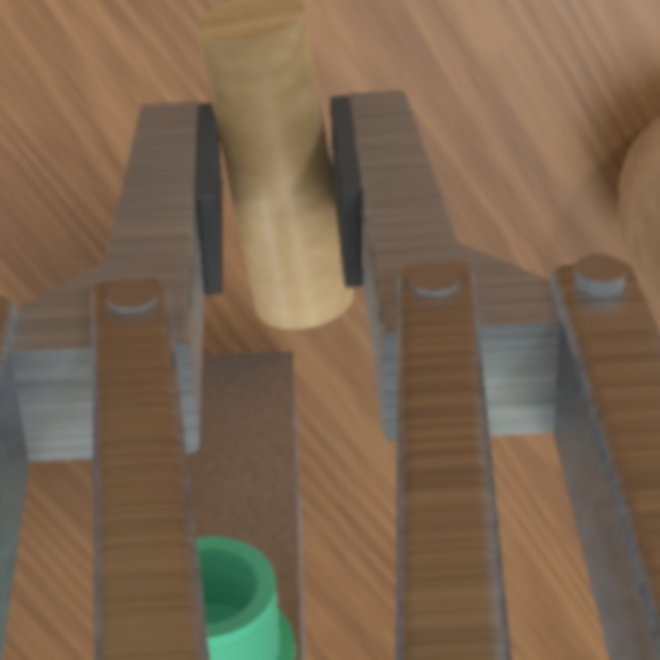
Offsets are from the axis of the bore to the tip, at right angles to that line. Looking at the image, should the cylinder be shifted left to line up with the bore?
Yes
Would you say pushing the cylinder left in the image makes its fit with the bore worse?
No
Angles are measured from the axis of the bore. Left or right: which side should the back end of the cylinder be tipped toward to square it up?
Right
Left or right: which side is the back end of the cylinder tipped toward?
Left
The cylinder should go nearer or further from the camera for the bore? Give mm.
Nearer, 0.9 mm.
